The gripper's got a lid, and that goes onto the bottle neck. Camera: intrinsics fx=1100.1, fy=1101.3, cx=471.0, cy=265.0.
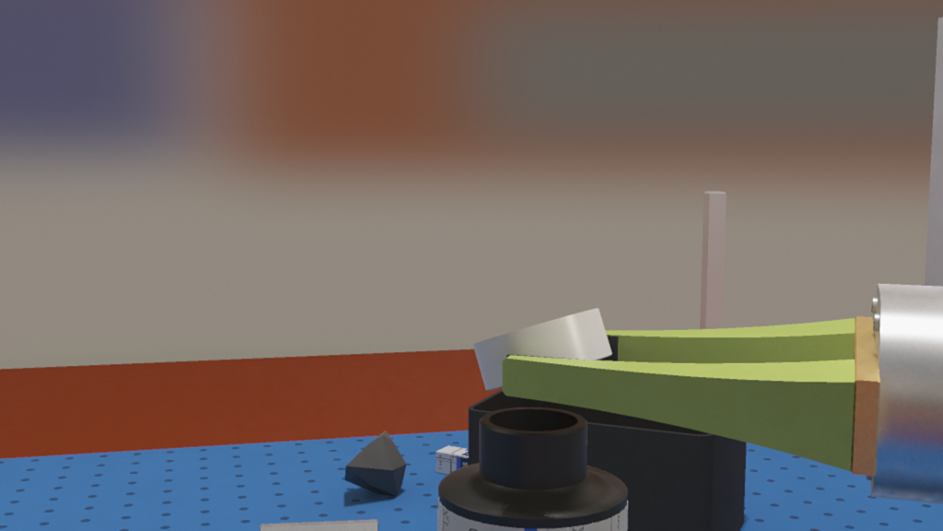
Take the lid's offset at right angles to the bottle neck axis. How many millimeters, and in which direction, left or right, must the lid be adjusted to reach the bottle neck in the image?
4.9 mm, left
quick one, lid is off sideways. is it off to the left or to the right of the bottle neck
to the right
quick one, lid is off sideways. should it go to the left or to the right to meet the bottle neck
to the left
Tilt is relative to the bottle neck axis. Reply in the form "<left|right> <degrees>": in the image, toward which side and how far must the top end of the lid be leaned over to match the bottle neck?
right 17
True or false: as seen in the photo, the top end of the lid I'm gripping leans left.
True
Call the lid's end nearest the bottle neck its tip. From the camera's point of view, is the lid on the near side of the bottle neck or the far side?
The near side.
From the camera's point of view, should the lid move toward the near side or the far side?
Toward the far side.
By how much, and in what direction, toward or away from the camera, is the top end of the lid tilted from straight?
11° away from the camera
